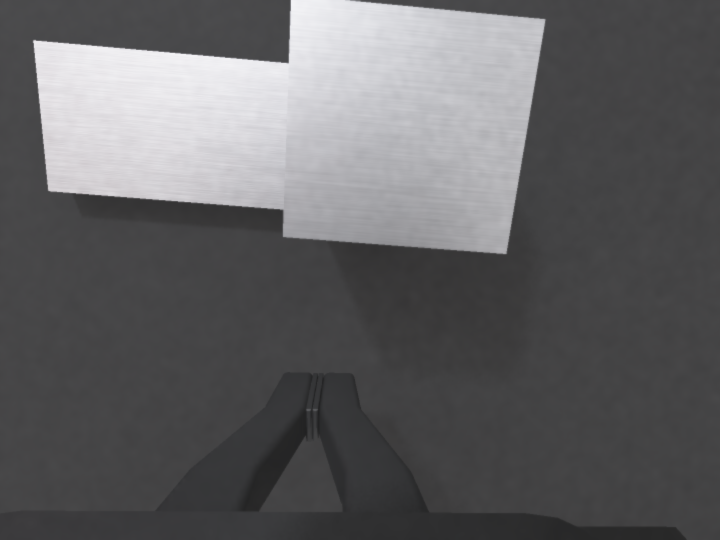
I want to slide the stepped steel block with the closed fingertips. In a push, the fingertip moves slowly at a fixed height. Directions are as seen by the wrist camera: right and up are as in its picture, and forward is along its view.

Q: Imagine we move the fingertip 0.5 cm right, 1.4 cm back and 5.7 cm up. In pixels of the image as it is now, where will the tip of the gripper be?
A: [332, 200]

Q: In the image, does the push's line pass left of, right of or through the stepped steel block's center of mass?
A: Through it

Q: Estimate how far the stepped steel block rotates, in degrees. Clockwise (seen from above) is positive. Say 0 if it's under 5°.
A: 0
